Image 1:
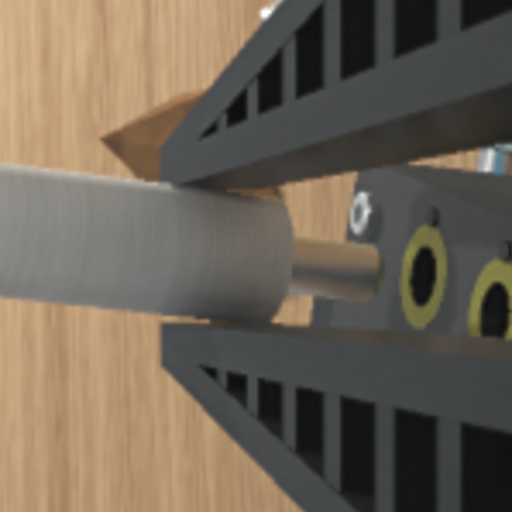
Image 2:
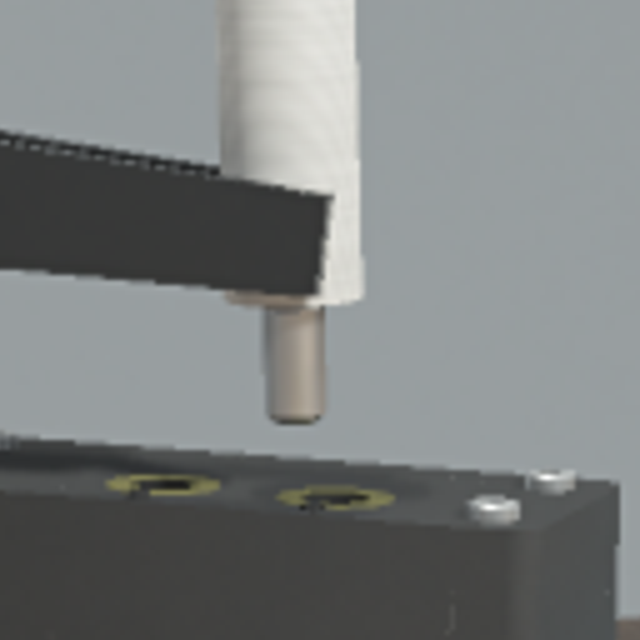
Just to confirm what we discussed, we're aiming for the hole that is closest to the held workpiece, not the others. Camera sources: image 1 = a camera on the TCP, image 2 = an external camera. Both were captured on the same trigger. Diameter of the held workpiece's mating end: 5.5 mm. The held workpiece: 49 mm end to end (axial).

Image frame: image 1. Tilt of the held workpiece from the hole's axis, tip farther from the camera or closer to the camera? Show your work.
If it were straight, the held workpiece would be seen about 67° from end-on
It's seen about 65° from end-on
Its rear end leans 67 - 65 = 2° closer to the camera, so its tip points farther from the camera
Final answer: Farther
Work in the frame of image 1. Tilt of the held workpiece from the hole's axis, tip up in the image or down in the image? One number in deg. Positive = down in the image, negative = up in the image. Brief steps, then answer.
Tip at [374, 274]
30 mm back along its center line: [74, 239]
If it were straight, that would be at [70, 245]
The difference has a component of 6.3 px up in the image
At about 10.92 px/mm, that's 6.3 / 10.92 = 0.6 mm
Its rear end leans asin(0.6 / 30) = 1° that way, so its tip points down in the image
Final answer: 1
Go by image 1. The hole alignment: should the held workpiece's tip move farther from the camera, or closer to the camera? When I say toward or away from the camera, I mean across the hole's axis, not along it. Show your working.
Image 1: tip at [374, 274], hole at [423, 276]
Image 2: tip at [296, 421], hole at [335, 498]
Let g be the gap along the axis, d the offset away from image 1's camera, and s the offset downward in image 1
s ≈ 0.3 mm
In image 1 it looks 4.5 mm out along the axis: 0.91 g + 0.42 d = 4.5
In image 2 it looks -3.5 mm across the axis (right is positive): 0.99 d + 0.16 s = -3.5
Solving: g = 6.6 mm, d = -3.6 mm
Final answer: Farther
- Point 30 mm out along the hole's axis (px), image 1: [129, 247]
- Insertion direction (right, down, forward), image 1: [0.97, 0.09, 0.22]
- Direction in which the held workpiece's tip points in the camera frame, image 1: [0.96, 0.11, 0.25]
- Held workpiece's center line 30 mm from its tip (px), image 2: [286, 80]
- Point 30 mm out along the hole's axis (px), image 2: [340, 157]
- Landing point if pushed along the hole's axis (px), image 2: [295, 496]
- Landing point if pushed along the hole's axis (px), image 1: [439, 280]
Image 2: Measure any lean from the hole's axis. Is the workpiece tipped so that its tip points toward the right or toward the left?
Its tip points toward the right.
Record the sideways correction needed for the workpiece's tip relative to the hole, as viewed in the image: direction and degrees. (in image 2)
Left, 2°
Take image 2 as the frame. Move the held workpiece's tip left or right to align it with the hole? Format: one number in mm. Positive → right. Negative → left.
3.5
